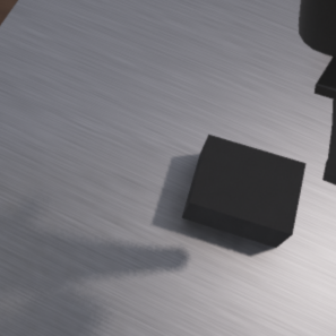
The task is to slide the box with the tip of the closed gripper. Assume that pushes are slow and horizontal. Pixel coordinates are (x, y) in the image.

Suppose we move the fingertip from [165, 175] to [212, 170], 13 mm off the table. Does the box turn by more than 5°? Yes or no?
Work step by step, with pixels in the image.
In the image, it goes mostly right.
The center of mass is at [242, 191].
The push's line passes above the center of mass.
Pushing right, above the center of mass, turns it clockwise.
Answer: Yes
